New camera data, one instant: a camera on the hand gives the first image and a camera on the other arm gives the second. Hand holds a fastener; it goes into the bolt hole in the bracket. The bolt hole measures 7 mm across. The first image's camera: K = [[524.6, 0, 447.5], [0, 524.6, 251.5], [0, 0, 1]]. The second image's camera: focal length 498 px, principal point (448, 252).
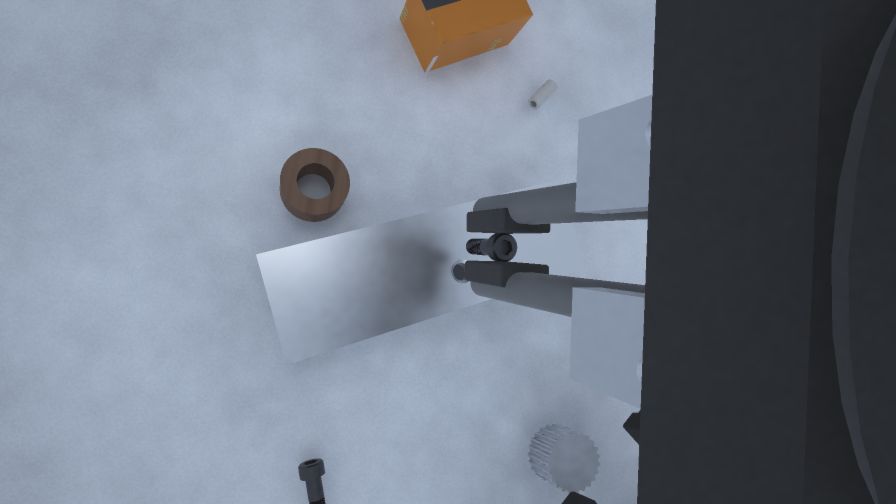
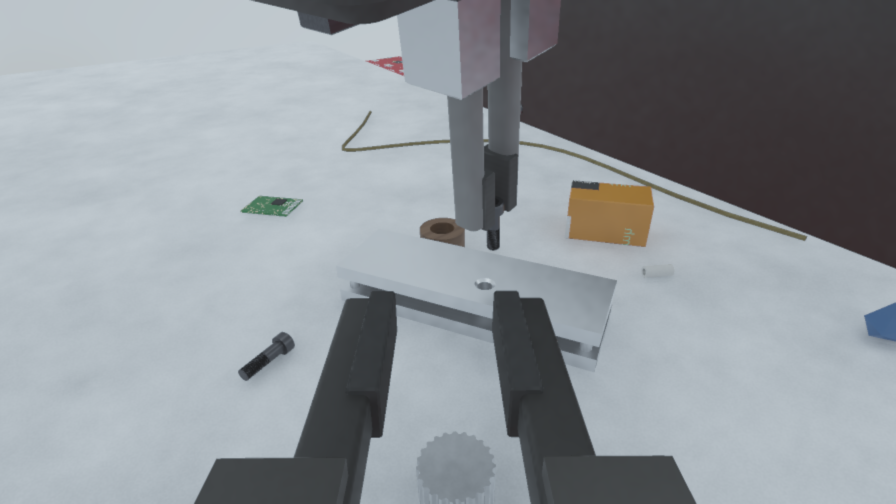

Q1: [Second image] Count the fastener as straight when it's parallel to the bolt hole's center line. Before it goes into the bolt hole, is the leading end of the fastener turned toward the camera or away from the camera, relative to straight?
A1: away
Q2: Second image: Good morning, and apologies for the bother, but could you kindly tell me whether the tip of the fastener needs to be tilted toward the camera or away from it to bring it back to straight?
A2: Toward
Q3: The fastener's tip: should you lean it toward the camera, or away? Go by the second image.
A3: toward
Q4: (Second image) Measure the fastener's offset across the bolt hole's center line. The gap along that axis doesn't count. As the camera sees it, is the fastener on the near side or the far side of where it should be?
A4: the far side
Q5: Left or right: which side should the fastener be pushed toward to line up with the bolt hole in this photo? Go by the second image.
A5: left
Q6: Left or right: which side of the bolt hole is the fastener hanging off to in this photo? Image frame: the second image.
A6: right
